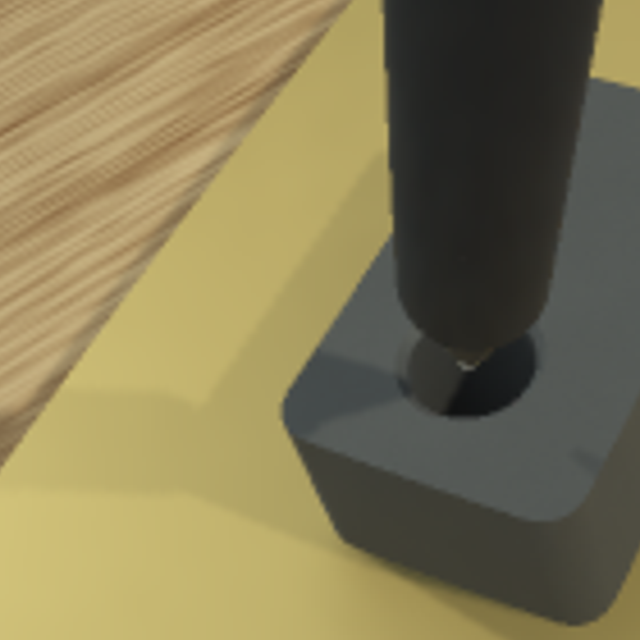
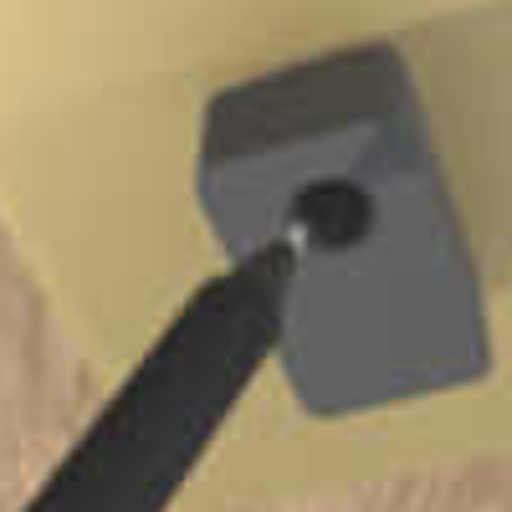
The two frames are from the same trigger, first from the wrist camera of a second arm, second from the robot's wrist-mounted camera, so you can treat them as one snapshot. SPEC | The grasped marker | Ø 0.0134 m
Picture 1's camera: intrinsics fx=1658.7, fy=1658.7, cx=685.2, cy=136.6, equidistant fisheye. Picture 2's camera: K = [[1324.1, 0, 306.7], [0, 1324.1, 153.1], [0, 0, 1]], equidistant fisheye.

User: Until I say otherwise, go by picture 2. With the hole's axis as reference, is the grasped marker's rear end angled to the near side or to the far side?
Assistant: Near side
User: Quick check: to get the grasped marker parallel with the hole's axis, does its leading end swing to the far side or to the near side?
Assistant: Near side
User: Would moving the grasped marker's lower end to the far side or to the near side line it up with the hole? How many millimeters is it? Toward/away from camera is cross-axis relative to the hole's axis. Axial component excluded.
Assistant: Far side, 3.3 mm
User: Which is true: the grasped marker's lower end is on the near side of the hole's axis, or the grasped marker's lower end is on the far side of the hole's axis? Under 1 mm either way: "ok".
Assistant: Near side
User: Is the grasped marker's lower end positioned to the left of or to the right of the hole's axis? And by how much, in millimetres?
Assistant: Left, 5.0 mm
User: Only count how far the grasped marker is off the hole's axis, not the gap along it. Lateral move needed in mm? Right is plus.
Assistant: 5.0 mm
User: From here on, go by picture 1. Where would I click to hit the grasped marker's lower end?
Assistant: (468, 364)
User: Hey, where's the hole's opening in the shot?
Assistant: (470, 357)
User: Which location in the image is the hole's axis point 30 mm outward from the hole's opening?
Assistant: (411, 163)
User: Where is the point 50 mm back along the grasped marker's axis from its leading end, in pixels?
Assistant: (482, 143)
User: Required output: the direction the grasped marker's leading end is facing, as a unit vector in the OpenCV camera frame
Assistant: [-0.14, 0.44, 0.89]
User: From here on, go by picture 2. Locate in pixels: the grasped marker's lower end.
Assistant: (300, 228)
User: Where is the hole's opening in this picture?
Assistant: (332, 219)
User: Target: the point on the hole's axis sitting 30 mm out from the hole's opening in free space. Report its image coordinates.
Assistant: (335, 348)
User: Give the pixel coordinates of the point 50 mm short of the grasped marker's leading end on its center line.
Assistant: (152, 432)
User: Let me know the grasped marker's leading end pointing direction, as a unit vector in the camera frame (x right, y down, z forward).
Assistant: [0.36, -0.46, 0.81]
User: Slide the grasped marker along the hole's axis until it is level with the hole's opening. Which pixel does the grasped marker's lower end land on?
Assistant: (300, 202)
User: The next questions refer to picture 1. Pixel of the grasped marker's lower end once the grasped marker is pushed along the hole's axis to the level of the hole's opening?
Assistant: (480, 403)
